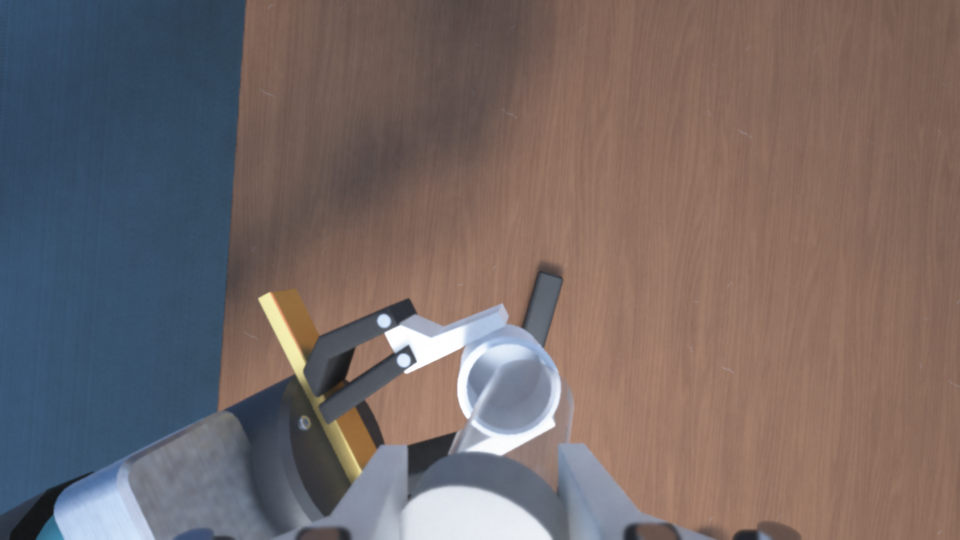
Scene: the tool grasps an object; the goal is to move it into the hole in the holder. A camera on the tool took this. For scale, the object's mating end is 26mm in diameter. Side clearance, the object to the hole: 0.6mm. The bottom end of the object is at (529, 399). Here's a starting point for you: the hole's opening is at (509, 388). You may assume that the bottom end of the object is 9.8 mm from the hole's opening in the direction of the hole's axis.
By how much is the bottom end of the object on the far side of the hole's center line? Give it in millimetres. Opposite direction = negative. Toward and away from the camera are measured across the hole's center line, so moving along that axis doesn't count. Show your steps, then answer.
Tip at (529, 399), hole at (509, 388)
Gap along the axis ≈ 9.8 mm
Pushed straight in, it lands at (525, 389)
Its miss has a component of 6.8 px farther from the camera
Scale that way ≈ 3.16 px/mm
Offset = 6.8 / 3.16 = 2.2 mm
Answer: 2.2

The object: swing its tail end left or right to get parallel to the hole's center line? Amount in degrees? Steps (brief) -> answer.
Tip at (529, 399)
30 mm back along its center line: (507, 465)
If it were straight, that would be at (545, 438)
The difference has a component of 45.3 px left
At about 4.42 px/mm, that's 45.3 / 4.42 = 10.2 mm
Its tail end leans asin(10.2 / 30) = 20° that way, so its tip points right
Answer: Right, 20°

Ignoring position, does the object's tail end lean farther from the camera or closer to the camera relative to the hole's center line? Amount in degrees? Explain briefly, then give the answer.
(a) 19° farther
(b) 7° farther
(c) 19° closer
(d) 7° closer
Tip at (529, 399)
30 mm back along its center line: (507, 465)
If it were straight, that would be at (545, 438)
The difference has a component of 15.8 px farther from the camera
At about 4.38 px/mm, that's 15.8 / 4.38 = 3.6 mm
Its tail end leans asin(3.6 / 30) = 7° that way, so its tip points closer to the camera
Answer: b

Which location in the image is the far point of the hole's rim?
(523, 428)

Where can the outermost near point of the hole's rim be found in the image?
(494, 347)

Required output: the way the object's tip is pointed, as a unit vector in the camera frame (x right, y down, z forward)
[0.26, -0.24, 0.93]

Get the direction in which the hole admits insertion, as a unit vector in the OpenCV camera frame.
[-0.02, -0.01, 1.00]
